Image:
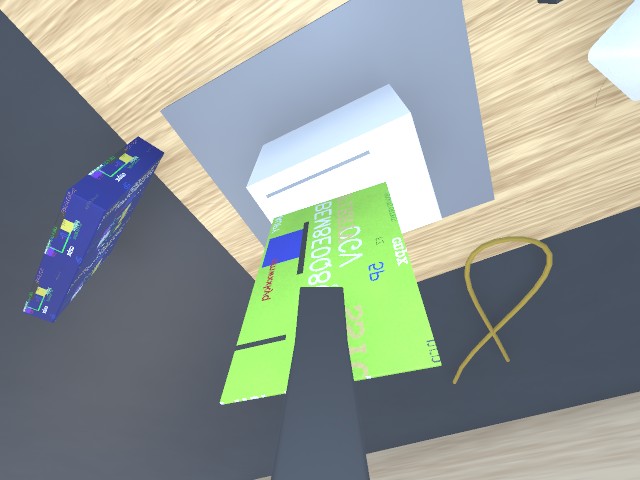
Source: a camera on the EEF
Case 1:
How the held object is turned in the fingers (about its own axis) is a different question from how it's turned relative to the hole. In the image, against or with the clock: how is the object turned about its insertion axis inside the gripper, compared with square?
against the clock
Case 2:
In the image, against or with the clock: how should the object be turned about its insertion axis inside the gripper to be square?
with the clock
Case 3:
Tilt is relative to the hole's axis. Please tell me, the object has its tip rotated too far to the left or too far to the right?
Too far to the right.
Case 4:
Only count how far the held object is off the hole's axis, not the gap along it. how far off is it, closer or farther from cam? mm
farther, 5 mm
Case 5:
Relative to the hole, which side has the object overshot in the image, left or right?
Right
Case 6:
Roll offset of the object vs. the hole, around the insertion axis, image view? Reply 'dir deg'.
cw 4
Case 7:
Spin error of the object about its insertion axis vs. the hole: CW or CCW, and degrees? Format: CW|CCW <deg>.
CW 4
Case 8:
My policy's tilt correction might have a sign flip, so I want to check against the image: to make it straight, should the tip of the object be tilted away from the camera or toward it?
The tip should be tilted toward the camera.
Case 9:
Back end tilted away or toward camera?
toward
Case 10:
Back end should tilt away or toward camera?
away
